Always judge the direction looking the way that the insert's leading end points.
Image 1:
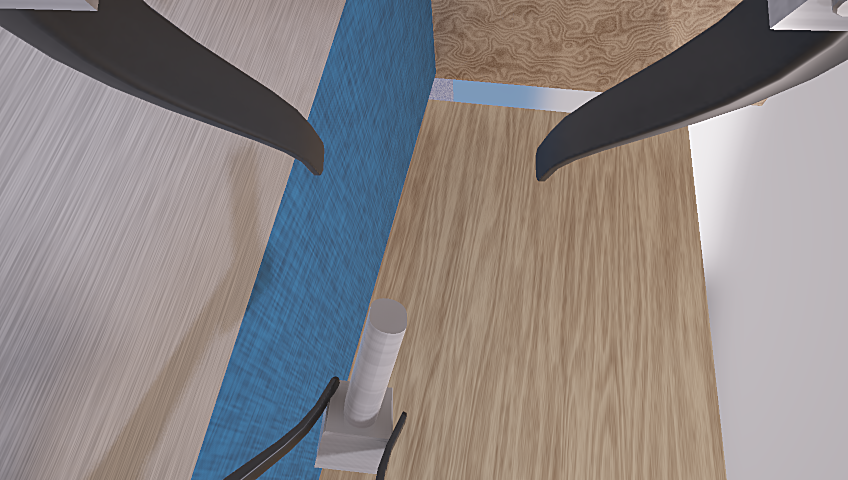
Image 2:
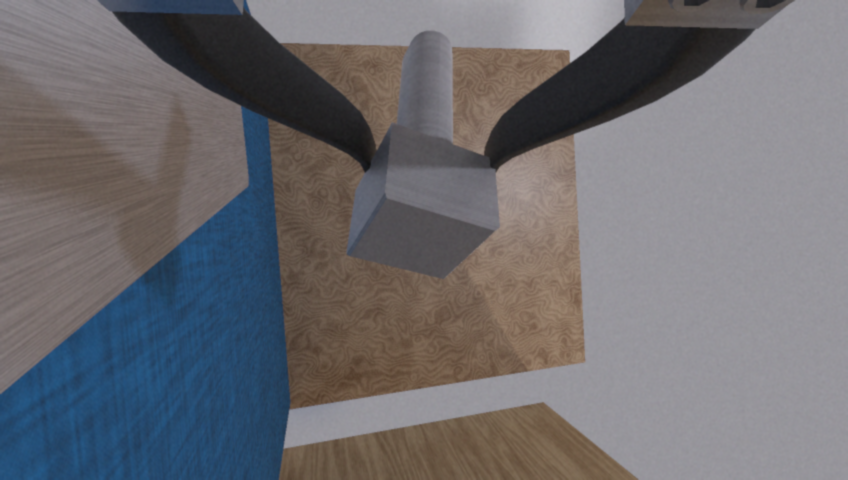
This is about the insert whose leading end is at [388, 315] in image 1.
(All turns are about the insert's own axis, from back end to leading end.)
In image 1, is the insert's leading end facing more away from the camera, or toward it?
toward
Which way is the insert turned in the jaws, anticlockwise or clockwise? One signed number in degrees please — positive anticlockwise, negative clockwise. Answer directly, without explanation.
-24
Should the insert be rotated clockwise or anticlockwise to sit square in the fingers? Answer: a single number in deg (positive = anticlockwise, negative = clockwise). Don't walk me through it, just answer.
24
